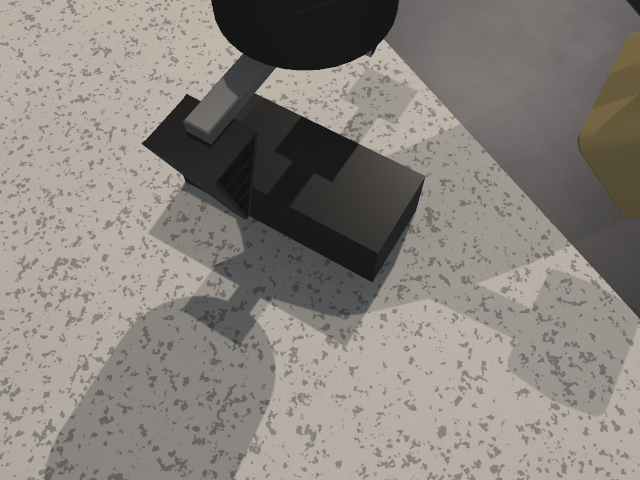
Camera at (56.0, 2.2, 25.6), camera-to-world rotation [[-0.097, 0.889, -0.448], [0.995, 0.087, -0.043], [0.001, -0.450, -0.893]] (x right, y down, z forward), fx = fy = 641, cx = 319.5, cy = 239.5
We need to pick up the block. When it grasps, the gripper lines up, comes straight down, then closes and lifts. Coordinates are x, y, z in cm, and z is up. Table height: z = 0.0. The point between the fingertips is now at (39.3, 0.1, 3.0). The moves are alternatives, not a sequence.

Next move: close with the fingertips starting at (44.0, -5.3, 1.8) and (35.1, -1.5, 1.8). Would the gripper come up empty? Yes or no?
No

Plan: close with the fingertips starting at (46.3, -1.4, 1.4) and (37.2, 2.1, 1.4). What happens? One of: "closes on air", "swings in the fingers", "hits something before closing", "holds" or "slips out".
holds

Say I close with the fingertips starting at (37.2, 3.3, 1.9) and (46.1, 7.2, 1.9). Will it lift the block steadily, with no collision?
No.

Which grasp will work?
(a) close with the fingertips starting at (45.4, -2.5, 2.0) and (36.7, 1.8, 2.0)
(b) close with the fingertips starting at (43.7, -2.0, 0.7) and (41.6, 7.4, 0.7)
(a)

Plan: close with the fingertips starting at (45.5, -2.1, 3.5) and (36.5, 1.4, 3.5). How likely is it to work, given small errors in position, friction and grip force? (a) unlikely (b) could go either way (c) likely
a

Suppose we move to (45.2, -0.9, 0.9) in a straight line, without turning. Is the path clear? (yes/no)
no

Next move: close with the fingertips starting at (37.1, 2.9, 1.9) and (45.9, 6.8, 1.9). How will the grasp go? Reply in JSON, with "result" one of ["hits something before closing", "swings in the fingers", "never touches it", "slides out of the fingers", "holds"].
{"result": "slides out of the fingers"}

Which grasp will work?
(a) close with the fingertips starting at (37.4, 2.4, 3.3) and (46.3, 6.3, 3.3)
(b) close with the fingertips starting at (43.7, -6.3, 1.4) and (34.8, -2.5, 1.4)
(b)
